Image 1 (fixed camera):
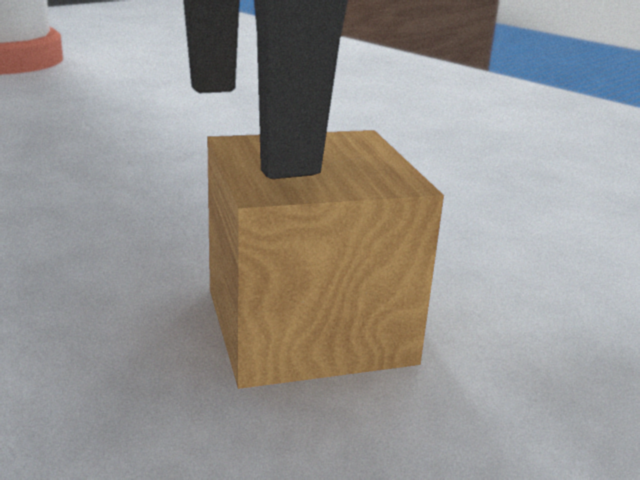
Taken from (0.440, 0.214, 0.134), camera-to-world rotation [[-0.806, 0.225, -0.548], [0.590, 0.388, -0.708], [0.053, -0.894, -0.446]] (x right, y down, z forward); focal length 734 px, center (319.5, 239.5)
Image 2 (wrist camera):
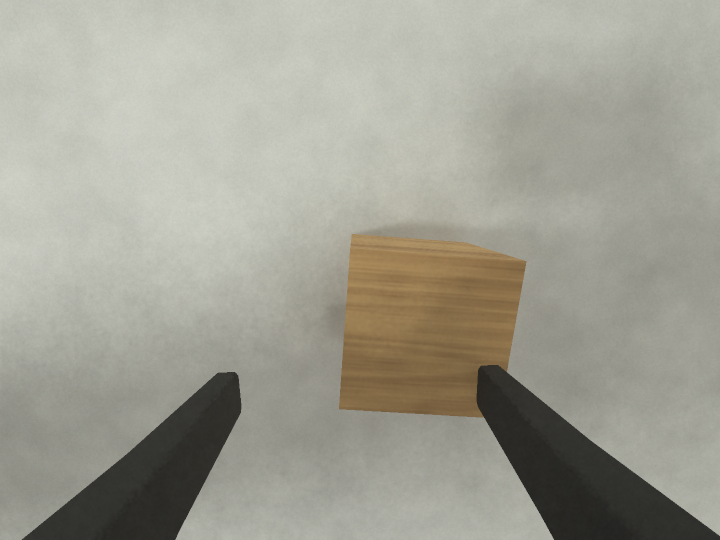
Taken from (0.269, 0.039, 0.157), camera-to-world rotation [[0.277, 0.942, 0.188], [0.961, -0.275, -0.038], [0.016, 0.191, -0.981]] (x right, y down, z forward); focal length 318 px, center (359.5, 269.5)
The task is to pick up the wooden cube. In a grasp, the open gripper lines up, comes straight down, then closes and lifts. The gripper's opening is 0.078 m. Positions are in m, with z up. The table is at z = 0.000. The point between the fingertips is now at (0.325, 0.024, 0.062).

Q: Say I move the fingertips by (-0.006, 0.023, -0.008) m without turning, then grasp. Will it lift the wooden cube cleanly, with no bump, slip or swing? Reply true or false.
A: true

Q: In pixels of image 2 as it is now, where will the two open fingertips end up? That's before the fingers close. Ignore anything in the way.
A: (306, 344) and (529, 339)

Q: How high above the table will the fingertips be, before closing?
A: 0.053 m

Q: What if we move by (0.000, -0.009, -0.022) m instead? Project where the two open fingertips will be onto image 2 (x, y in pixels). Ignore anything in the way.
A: (239, 365) and (435, 360)

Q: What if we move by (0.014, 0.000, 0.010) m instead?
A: (243, 450) and (498, 443)

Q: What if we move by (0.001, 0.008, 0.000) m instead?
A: (264, 388) and (501, 381)

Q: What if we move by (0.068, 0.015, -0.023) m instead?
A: (346, 488) and (523, 482)

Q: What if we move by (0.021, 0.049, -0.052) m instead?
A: (385, 342) and (541, 338)

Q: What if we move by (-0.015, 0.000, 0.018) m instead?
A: (195, 380) and (490, 372)

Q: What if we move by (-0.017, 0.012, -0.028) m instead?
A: (279, 307) and (471, 303)
